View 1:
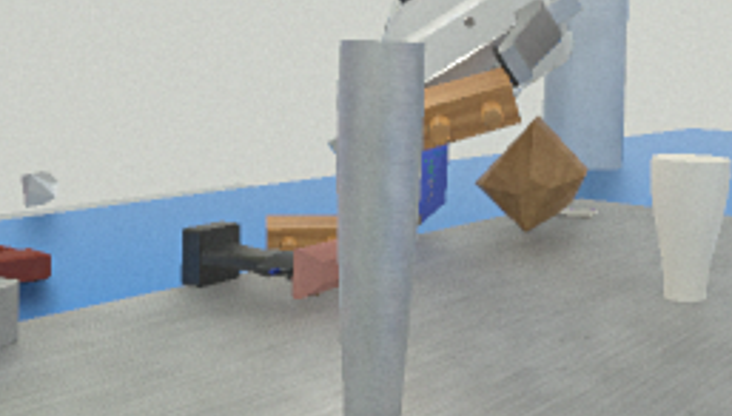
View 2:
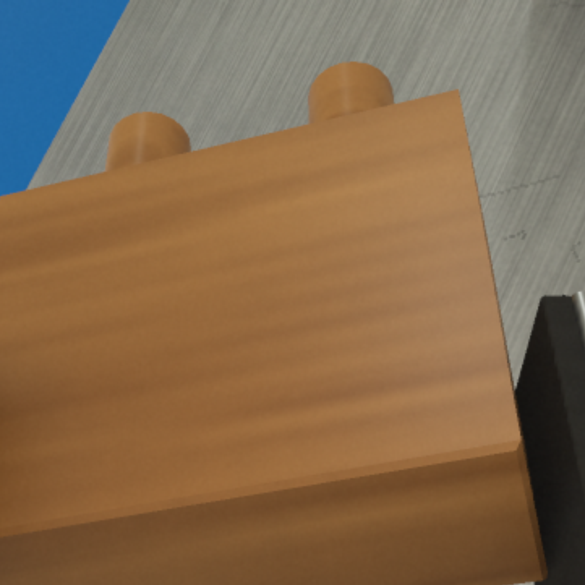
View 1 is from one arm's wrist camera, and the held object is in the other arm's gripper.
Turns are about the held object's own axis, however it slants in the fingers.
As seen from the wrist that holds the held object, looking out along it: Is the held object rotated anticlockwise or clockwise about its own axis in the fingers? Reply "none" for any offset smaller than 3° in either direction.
anticlockwise
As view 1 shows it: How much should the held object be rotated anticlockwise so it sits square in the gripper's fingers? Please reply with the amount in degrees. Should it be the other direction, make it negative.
17
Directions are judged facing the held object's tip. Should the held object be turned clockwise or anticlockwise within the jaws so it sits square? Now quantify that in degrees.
17° anticlockwise
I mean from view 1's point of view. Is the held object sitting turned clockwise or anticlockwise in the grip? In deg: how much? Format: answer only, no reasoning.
17° clockwise
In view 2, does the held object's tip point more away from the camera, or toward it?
away
